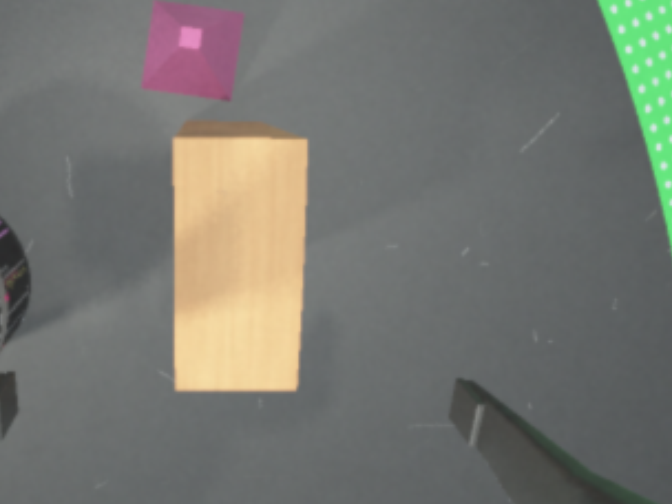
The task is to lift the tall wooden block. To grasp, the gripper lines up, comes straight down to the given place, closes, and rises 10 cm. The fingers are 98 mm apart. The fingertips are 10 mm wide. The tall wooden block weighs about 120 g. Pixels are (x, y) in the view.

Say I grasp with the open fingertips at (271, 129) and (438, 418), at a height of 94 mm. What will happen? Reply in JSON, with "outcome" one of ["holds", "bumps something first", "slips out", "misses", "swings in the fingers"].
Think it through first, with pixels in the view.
Way in: a finger hits the tall wooden block at (262, 144).
Answer: {"outcome": "bumps something first"}
